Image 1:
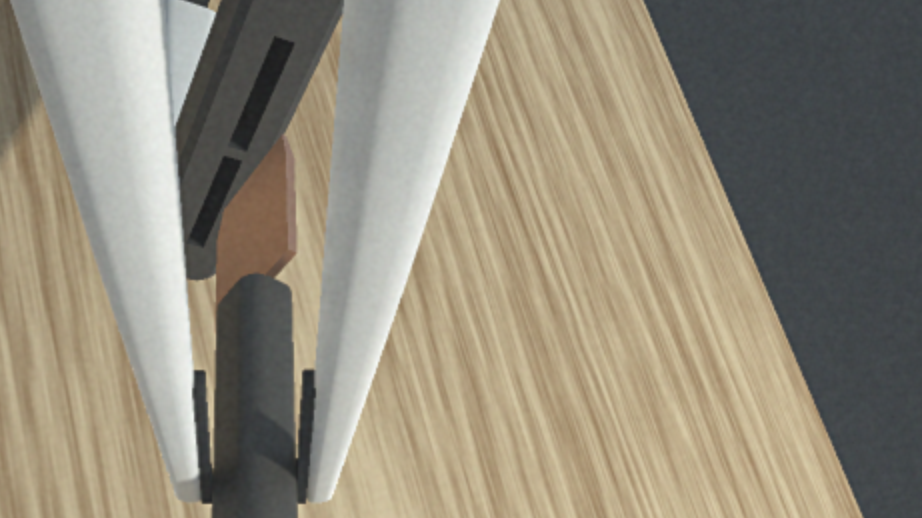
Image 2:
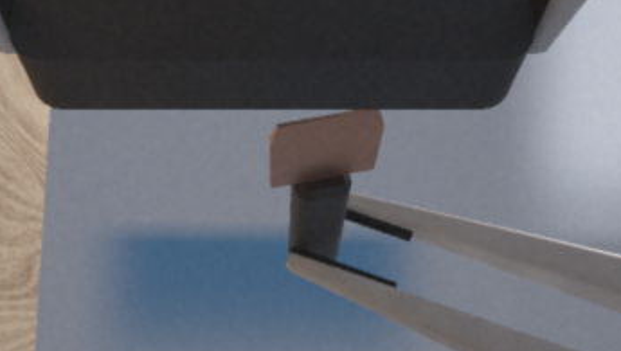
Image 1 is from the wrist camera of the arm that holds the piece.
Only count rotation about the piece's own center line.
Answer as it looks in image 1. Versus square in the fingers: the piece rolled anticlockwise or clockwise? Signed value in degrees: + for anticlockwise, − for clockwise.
-31.6

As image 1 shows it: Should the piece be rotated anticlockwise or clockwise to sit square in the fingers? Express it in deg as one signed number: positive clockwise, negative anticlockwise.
-31.6
